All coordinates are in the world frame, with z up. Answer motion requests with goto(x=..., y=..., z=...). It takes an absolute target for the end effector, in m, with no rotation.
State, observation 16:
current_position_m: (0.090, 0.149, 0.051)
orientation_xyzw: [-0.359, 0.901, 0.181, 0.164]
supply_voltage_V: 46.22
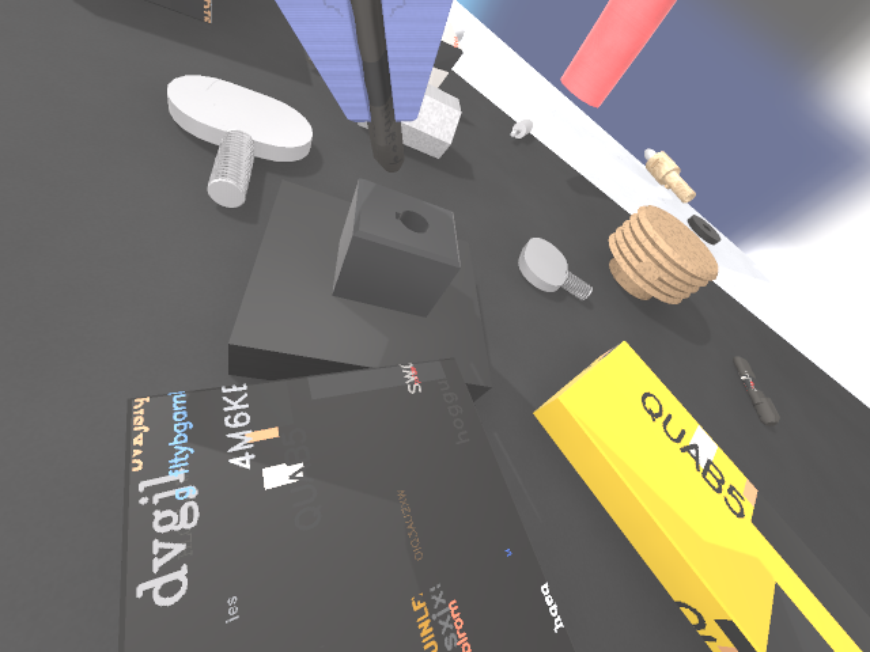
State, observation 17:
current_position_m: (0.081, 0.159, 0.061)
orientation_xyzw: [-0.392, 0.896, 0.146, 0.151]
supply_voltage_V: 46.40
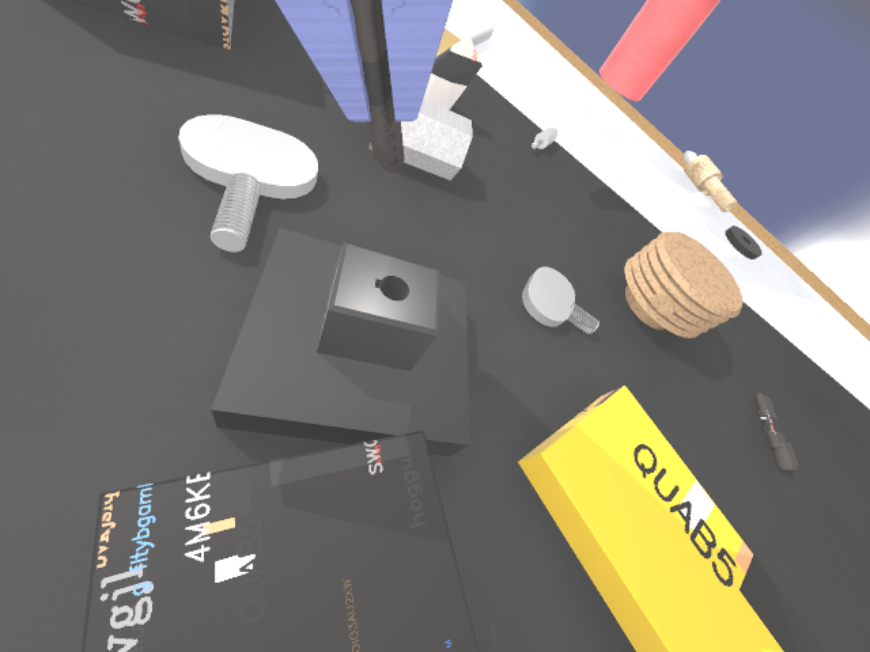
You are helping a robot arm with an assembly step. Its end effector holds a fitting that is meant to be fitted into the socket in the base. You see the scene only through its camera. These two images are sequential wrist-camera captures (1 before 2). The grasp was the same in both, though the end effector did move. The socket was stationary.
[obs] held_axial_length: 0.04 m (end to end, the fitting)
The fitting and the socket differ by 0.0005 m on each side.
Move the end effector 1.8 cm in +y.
goto(x=0.081, y=0.177, z=0.061)

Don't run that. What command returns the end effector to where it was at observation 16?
goto(x=0.090, y=0.149, z=0.051)
